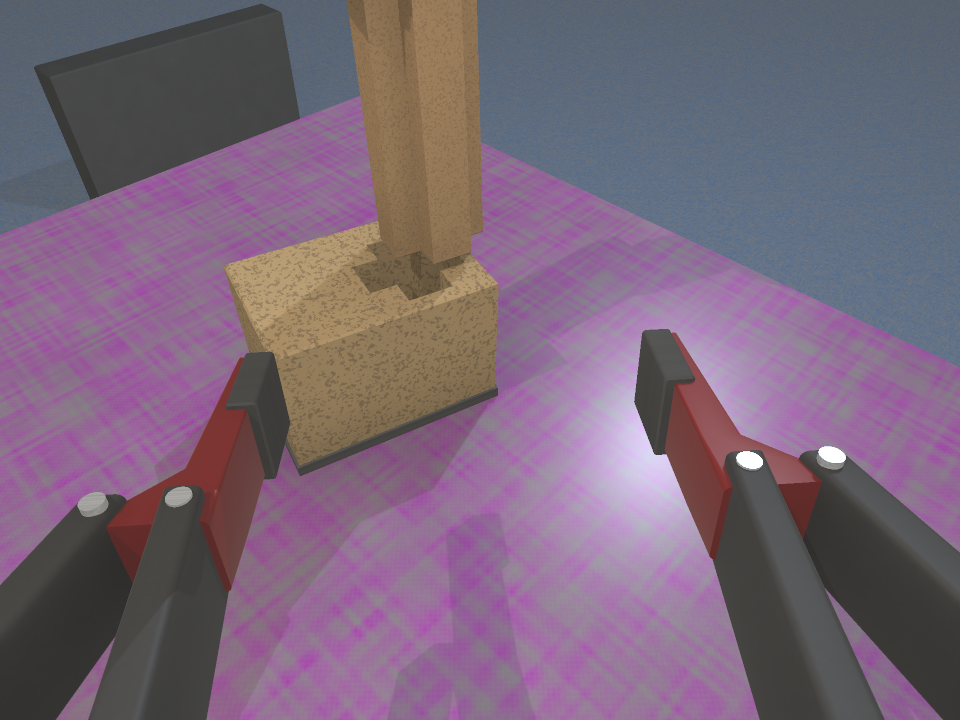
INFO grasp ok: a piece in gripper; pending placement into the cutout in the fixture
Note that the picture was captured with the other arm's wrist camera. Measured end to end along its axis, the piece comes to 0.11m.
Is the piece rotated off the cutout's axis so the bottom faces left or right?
right
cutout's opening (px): (408, 265)
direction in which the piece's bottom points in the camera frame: [0.03, 0.74, 0.68]
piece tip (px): (432, 236)
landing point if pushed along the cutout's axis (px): (432, 242)
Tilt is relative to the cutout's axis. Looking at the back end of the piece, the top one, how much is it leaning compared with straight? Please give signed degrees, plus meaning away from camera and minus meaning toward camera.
+2°
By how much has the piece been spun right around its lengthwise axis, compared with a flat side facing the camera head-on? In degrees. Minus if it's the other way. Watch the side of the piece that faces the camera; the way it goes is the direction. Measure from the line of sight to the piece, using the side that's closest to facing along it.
+23
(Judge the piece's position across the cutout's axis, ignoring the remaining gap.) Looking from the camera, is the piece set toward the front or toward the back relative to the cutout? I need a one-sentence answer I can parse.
It is set toward the back.
